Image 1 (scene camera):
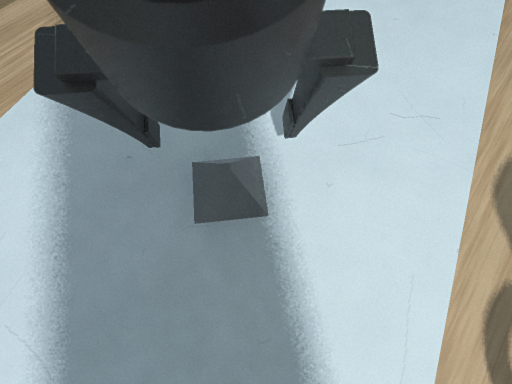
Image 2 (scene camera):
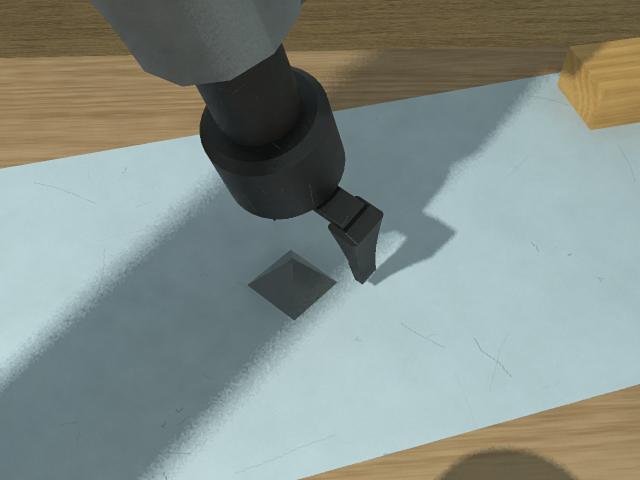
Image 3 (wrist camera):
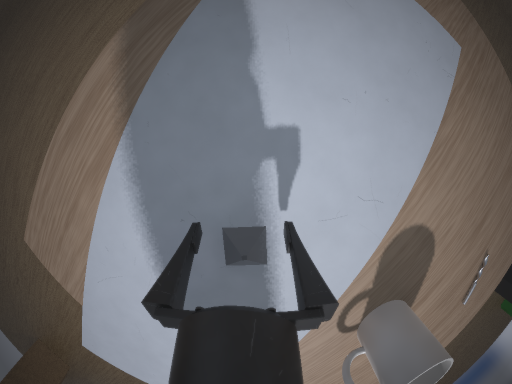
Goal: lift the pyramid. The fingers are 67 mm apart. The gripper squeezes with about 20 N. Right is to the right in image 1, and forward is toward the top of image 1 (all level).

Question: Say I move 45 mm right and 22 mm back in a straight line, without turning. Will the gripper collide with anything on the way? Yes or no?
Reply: Yes
